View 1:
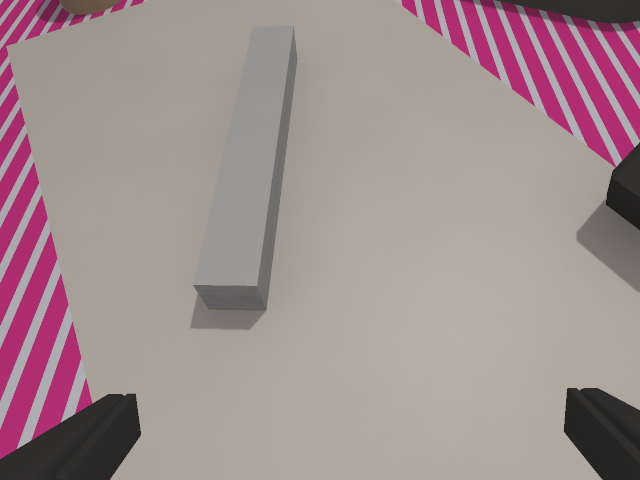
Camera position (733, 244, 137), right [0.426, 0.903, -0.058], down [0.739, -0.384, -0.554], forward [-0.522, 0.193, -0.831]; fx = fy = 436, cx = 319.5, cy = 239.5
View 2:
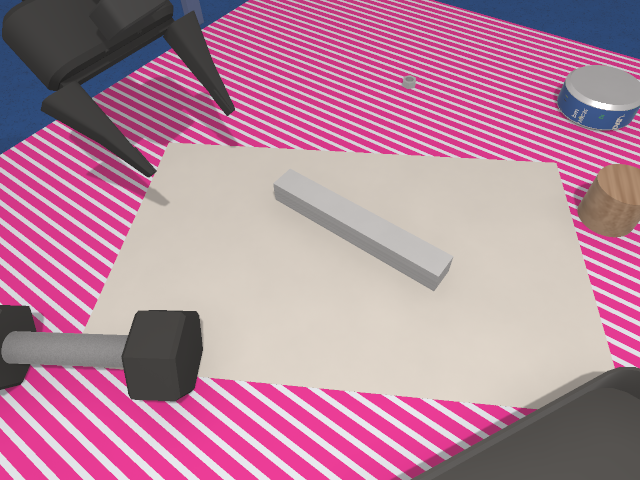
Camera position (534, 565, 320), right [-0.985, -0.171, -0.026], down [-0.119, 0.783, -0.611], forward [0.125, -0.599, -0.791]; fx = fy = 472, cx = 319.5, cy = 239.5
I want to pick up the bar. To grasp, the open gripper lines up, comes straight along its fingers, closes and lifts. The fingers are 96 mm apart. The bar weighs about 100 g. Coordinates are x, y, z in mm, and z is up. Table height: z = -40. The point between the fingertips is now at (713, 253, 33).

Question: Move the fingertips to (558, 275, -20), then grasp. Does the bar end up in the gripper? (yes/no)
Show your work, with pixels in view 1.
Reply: Open fingertips: (158, 139) and (340, 131)
Their height above the table: 20 mm
Way in: clear.
The fingers overlap it by 10 mm from their tips.
Width at the pads: 26 mm
Once gripped, the pads press on it head-on.
Weight: about 100 g
Center of mass: (258, 143)
The pads can hold that.
Answer: yes

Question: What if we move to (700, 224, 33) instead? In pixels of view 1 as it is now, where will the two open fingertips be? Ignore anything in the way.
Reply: (7, 420) and (421, 416)

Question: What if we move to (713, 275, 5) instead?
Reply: (251, 400) and (586, 396)

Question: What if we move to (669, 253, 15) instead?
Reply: (134, 296) and (437, 289)

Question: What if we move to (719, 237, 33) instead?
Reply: (69, 474) and (520, 473)

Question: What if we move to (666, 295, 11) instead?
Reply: (254, 244) and (536, 236)

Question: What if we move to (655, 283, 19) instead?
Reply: (206, 223) and (492, 214)

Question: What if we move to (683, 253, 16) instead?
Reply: (141, 332) and (466, 326)
